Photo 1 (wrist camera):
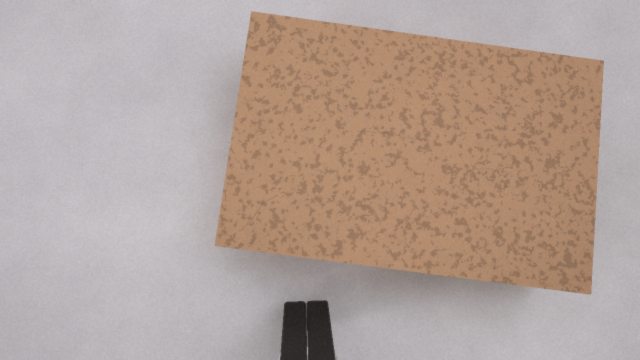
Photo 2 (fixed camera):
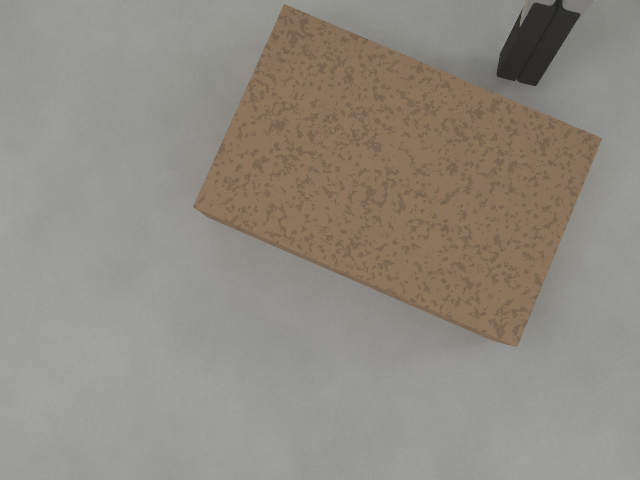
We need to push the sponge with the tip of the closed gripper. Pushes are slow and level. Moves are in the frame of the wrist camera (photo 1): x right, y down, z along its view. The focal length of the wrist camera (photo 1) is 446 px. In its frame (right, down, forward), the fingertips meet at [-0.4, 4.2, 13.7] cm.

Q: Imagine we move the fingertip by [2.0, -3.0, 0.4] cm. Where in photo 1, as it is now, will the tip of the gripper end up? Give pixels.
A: [371, 216]

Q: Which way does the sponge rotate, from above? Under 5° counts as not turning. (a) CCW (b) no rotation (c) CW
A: b

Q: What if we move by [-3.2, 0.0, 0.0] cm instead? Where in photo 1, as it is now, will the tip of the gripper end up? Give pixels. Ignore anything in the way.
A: [202, 315]

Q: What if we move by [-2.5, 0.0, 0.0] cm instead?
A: [224, 315]

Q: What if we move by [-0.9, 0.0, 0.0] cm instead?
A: [278, 315]
